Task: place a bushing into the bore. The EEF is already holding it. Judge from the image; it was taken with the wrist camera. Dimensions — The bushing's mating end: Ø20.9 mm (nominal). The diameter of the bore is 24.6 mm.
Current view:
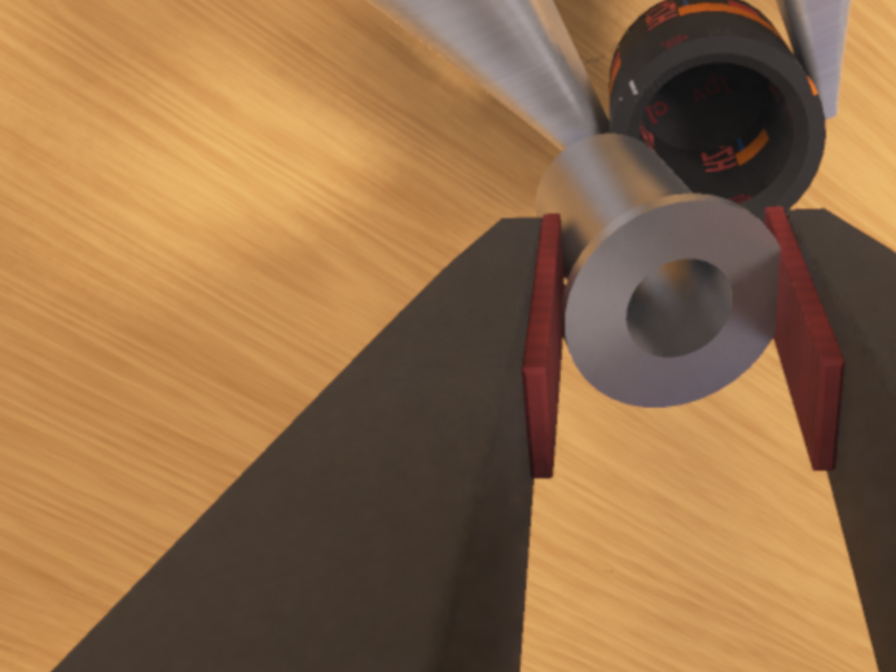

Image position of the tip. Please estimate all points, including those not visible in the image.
(603, 199)
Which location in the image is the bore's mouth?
(717, 142)
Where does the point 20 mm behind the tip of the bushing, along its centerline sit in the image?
(645, 259)
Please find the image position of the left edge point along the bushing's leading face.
(536, 217)
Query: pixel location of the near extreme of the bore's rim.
(709, 67)
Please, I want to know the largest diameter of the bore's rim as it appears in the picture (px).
158 px
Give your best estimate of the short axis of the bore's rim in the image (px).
144 px
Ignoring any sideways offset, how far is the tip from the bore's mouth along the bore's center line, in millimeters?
10 mm
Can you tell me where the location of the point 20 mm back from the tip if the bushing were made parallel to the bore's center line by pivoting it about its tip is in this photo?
(603, 263)
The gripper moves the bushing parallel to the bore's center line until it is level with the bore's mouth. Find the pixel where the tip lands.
(603, 173)
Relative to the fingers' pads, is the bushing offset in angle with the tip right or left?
Left
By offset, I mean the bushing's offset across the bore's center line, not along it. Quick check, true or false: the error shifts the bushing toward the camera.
False
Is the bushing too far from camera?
Yes
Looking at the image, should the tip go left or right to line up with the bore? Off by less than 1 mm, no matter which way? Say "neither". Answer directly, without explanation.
Right
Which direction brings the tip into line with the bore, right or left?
Right
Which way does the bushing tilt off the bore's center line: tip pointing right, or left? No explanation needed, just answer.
Left
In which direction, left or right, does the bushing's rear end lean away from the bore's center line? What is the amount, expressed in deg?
Right, 15.8°
